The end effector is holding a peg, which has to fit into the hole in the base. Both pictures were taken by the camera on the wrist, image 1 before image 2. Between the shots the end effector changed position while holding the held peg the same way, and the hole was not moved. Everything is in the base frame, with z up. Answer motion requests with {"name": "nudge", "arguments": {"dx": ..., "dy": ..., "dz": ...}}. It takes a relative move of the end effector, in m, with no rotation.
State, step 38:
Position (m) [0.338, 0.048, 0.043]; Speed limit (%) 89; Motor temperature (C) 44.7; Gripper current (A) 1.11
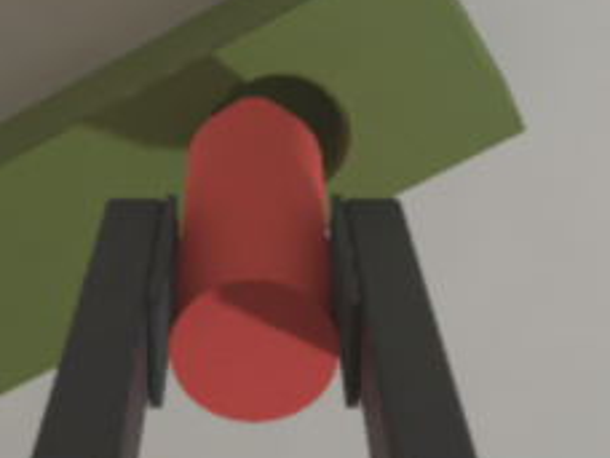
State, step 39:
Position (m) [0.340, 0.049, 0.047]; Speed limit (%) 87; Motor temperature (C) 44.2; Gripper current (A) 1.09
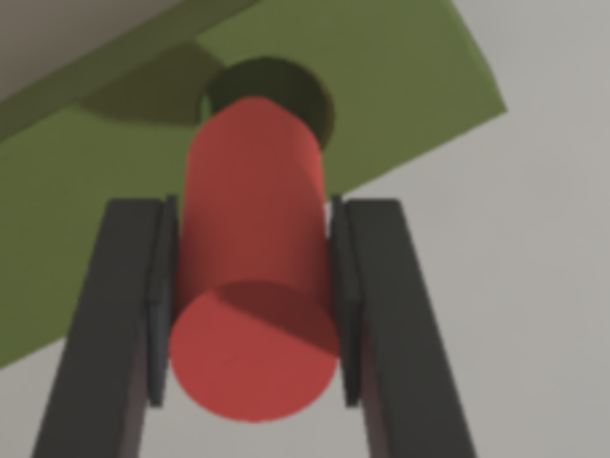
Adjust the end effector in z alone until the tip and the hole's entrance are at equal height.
{"name": "nudge", "arguments": {"dx": 0.000, "dy": 0.000, "dz": -0.004}}
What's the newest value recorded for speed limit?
87%
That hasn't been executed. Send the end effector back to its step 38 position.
{"name": "nudge", "arguments": {"dx": -0.002, "dy": -0.001, "dz": -0.004}}
